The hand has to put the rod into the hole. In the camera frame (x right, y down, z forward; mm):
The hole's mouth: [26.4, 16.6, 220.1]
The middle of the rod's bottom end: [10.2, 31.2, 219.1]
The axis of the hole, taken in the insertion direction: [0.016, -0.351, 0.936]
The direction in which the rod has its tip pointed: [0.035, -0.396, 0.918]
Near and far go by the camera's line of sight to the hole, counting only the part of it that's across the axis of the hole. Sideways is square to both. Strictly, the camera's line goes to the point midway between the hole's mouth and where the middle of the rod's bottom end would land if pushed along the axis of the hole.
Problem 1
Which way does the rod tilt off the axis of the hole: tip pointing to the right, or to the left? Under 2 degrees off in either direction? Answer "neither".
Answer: neither

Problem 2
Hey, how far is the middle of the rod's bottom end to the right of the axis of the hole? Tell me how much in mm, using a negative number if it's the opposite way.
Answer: -18

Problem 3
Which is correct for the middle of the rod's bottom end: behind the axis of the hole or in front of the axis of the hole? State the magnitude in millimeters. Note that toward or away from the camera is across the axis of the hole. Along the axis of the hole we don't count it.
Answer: 11 mm behind

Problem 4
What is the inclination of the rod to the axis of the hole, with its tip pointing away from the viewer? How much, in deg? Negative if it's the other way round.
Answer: -2.6
